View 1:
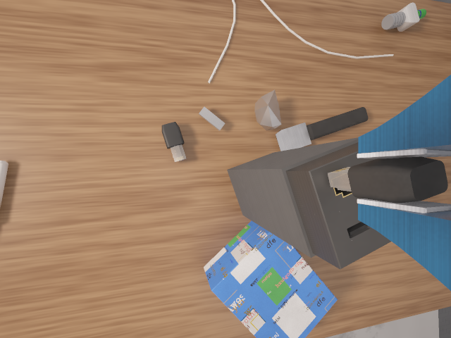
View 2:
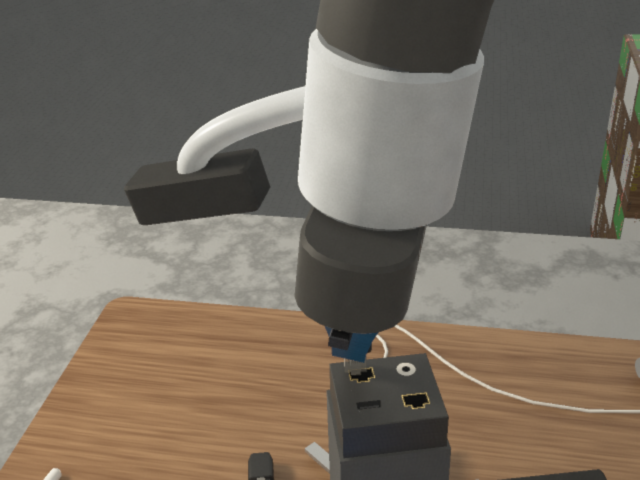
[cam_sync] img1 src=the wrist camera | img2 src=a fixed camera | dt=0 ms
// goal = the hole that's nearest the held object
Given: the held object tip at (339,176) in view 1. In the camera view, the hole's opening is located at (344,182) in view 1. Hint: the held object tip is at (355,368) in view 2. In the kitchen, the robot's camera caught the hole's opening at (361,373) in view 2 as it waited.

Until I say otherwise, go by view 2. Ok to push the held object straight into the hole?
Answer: Not yet. Twist the held object 6 degrees anticlockwise, as seen from its back end. Move the held object 3 mm to the right and 3 mm nearer to the camera. Then guide it straight in.
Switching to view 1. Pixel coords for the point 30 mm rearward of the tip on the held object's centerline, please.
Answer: (404,179)
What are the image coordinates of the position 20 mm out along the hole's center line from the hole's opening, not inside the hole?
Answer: (383,185)
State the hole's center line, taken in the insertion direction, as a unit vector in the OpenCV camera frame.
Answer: [-0.23, 0.01, 0.97]
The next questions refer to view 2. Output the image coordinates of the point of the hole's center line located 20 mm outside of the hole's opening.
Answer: (361,345)
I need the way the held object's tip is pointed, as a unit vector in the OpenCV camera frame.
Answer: [0.04, 0.84, 0.55]
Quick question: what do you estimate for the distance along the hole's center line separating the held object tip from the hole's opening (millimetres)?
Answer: 1 mm
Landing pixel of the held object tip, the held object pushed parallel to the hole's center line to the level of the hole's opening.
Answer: (355,369)
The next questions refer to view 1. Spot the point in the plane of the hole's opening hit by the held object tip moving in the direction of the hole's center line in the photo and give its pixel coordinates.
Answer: (337,176)
